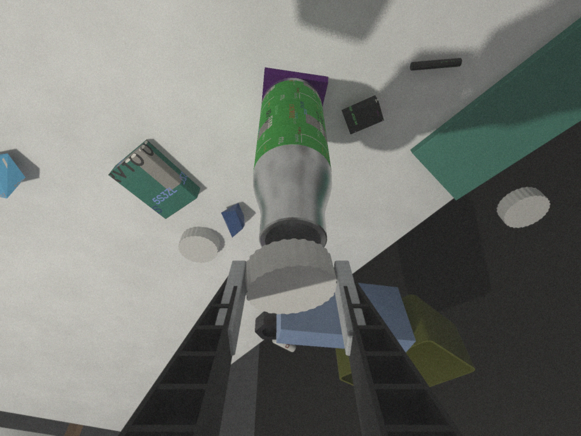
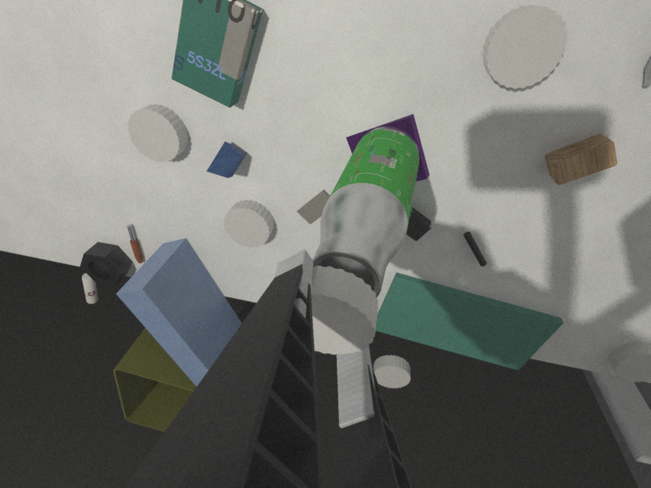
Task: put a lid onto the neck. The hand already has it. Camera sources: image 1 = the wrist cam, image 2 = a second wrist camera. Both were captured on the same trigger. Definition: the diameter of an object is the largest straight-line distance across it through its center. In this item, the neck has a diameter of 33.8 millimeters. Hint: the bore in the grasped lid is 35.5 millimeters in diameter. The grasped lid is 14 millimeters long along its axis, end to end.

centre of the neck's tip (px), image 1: [293, 241]
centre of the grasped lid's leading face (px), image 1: [288, 266]
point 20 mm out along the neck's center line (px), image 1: [293, 276]
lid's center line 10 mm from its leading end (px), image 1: [291, 284]
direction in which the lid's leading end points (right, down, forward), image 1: [-0.11, -0.72, 0.68]
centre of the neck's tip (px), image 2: [344, 280]
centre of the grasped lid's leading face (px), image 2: [330, 299]
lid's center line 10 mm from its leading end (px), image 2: [325, 318]
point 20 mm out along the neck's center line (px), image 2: [332, 314]
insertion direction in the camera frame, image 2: [0.27, -0.60, 0.75]
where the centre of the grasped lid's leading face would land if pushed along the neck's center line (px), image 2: [337, 278]
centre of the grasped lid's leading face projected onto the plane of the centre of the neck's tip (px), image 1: [288, 244]

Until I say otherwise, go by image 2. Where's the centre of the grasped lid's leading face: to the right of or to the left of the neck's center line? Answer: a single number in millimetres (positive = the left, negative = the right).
3

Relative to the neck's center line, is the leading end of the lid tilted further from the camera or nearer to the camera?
nearer

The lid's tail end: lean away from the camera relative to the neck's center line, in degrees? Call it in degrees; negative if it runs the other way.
4

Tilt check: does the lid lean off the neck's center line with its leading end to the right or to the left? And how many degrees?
left, 5°
